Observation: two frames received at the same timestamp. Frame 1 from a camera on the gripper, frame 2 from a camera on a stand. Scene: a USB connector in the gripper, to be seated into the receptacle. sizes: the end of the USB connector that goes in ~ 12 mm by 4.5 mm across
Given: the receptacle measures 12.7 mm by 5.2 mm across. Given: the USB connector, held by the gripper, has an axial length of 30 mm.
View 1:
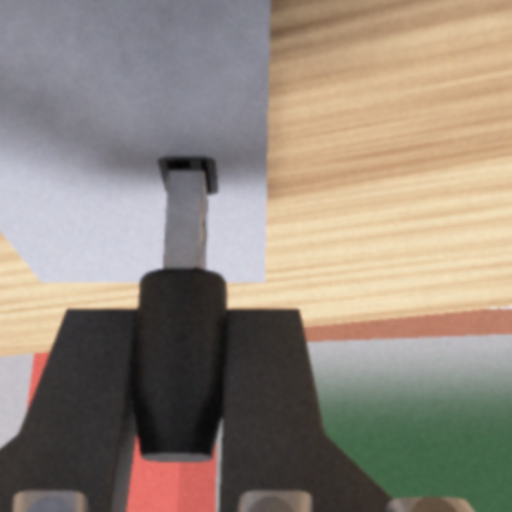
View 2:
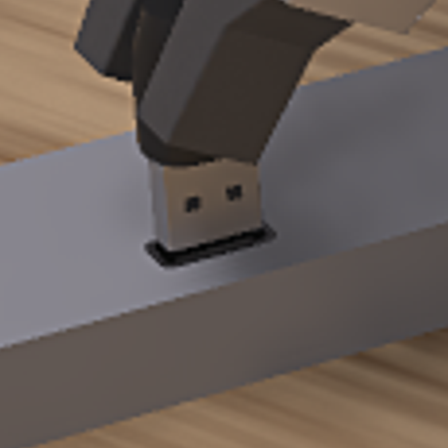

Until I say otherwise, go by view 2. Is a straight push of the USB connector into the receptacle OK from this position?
Yes. It's lined up and straight, so guide it straight in.
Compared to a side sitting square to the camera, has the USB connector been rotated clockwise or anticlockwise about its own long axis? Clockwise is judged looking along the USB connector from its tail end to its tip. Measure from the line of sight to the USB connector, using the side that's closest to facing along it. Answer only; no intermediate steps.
Anticlockwise
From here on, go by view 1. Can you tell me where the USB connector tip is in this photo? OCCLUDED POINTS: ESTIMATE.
(189, 185)
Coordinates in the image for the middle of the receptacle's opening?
(189, 176)
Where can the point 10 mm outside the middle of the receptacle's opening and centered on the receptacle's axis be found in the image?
(185, 255)
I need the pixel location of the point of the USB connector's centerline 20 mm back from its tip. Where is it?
(181, 354)
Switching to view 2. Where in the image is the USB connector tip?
(209, 233)
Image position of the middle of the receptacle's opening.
(210, 241)
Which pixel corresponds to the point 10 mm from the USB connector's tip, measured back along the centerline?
(203, 157)
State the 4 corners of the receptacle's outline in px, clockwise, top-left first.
(151, 246), (251, 218), (269, 237), (168, 265)
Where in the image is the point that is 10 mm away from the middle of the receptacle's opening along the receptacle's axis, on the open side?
(204, 166)
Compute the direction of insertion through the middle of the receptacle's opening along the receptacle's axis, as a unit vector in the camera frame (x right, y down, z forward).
[0.05, 0.91, 0.41]
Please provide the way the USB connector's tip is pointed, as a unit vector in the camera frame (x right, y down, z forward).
[0.05, 0.91, 0.41]
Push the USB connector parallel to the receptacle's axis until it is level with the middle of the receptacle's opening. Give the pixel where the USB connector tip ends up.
(209, 241)
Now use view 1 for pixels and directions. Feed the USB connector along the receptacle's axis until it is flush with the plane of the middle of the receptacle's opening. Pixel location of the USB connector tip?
(189, 176)
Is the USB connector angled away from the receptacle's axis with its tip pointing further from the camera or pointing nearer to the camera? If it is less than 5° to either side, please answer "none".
none
